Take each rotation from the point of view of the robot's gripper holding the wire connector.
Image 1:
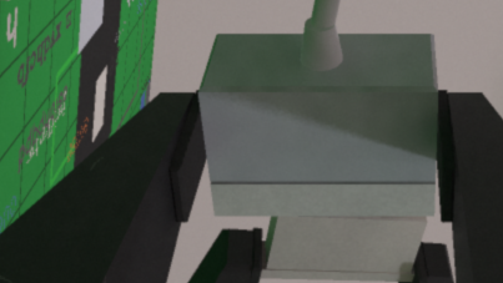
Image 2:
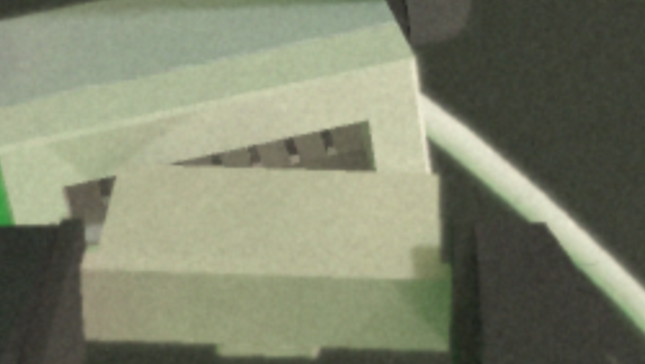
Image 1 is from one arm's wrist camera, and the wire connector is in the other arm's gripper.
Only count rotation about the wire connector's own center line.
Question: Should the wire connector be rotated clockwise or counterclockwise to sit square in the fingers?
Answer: Counterclockwise
